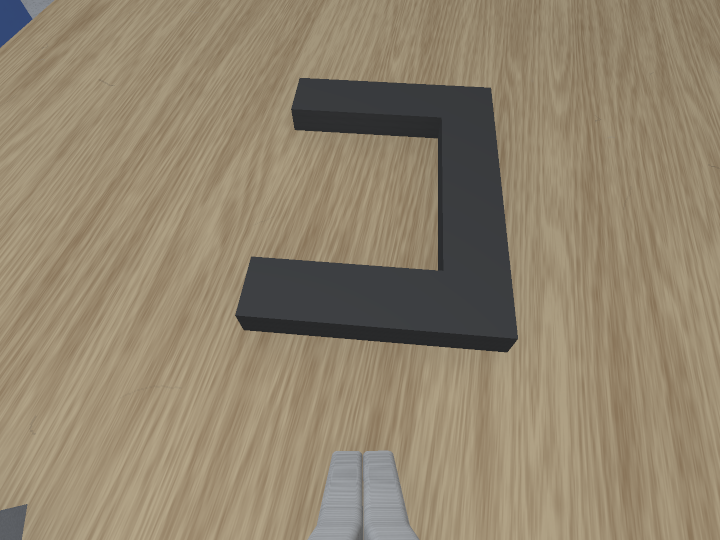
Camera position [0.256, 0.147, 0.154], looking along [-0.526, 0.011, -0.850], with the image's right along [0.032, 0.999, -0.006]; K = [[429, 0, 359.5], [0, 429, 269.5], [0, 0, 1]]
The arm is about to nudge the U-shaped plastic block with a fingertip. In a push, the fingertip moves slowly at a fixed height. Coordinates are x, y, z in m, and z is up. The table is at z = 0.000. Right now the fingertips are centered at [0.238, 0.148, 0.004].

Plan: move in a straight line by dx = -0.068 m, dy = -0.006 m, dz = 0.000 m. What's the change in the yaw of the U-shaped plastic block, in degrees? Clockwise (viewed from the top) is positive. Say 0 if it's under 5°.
6
